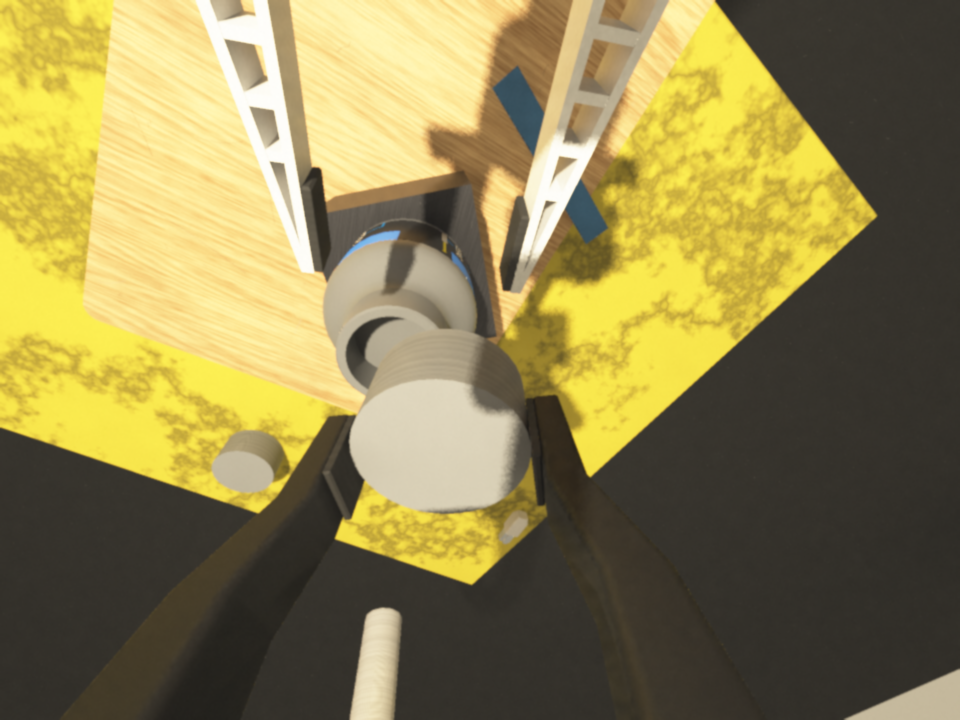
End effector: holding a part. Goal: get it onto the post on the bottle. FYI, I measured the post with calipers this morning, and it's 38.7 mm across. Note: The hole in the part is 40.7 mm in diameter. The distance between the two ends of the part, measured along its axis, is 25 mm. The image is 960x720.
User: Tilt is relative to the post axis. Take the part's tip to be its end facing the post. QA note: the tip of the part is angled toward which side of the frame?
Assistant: Right
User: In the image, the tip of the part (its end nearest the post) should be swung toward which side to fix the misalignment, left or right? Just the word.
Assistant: left
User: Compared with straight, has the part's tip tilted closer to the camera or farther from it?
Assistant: Closer to the camera.
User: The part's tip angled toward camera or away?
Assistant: toward
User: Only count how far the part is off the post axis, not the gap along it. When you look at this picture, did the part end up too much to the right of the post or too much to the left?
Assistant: right
